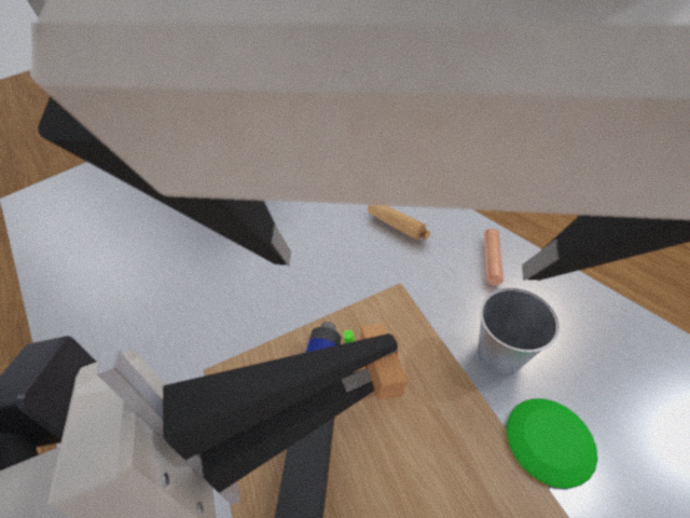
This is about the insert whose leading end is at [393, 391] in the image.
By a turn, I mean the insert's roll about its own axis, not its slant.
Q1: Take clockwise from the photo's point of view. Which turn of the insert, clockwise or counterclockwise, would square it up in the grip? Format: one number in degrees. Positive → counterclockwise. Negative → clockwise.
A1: 11.3
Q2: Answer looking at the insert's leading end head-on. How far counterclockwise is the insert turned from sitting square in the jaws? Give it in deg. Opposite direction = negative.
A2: -11.3
